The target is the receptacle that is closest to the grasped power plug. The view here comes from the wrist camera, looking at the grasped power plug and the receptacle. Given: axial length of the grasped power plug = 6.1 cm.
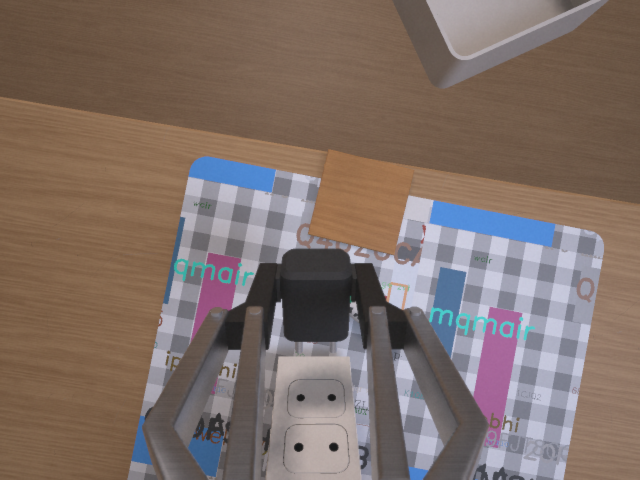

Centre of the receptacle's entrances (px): (316, 397)
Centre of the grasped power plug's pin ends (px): (316, 351)
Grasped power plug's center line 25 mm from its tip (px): (316, 316)
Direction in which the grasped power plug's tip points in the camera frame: [0.00, 0.86, 0.50]

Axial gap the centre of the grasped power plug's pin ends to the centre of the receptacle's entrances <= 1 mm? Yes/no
No
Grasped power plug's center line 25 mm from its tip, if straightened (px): (316, 316)
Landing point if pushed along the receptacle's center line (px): (316, 398)
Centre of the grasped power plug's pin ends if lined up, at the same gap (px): (316, 350)

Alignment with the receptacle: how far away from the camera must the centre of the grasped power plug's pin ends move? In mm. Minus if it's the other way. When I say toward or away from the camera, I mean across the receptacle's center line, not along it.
0
